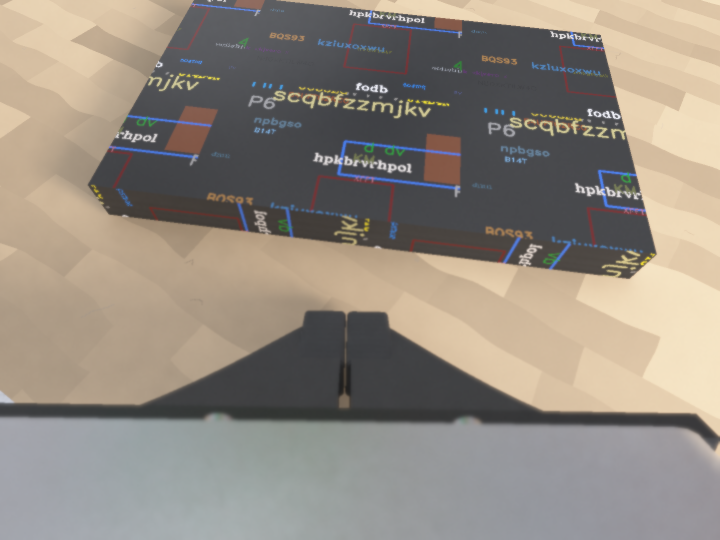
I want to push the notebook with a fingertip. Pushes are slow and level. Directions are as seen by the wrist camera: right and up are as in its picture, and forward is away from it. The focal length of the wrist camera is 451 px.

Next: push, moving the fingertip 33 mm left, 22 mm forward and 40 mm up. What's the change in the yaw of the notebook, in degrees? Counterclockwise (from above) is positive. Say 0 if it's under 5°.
-11

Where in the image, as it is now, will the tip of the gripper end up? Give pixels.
(237, 180)

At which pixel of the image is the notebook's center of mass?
(382, 114)

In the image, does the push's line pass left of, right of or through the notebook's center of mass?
Left of it
